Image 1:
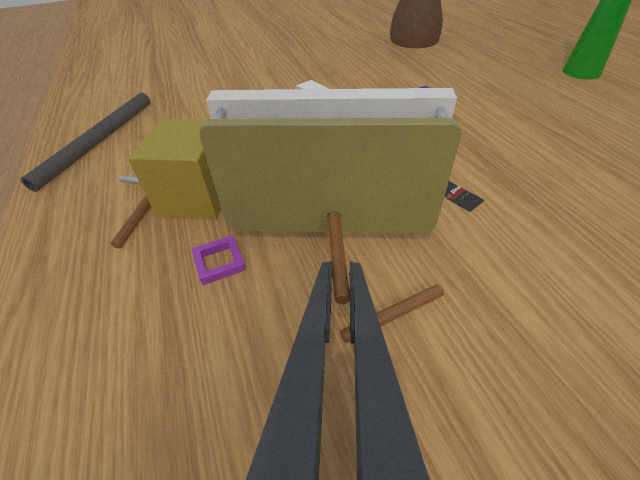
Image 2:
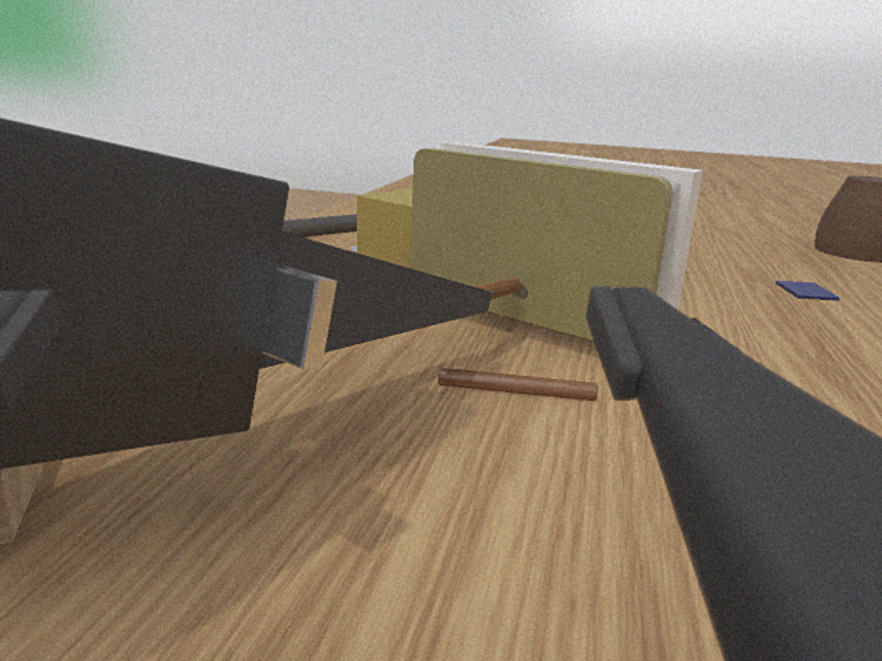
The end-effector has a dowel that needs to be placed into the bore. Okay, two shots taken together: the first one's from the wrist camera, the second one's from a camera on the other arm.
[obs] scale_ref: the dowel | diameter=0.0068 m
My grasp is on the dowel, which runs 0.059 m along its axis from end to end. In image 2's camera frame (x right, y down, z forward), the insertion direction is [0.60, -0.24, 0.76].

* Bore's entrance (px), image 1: (333,216)
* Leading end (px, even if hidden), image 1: (333,216)
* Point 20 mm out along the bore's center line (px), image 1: (332,241)
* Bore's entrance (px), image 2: (520,292)
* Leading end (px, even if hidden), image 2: (514,284)
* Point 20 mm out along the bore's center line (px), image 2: (495,301)
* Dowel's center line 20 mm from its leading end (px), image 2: (493,290)
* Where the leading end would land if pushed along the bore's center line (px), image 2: (521,282)
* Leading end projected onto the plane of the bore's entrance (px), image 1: (334,210)
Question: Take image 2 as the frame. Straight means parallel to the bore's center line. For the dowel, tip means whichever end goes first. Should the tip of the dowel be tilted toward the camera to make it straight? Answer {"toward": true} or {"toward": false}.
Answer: {"toward": true}
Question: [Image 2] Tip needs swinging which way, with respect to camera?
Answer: Toward the camera.
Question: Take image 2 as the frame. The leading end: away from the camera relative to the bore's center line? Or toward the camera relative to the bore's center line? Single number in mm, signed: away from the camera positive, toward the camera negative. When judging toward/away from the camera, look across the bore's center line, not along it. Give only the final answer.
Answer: -2.5
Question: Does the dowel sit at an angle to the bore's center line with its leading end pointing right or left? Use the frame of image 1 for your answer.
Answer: Left
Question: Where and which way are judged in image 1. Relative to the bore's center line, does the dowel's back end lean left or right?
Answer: Right
